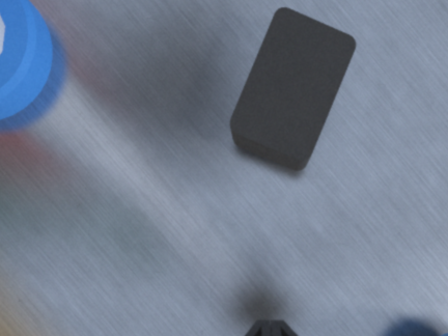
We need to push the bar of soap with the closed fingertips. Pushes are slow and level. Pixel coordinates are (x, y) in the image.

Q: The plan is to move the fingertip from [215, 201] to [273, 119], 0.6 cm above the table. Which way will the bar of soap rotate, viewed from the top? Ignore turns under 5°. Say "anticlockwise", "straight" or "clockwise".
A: straight
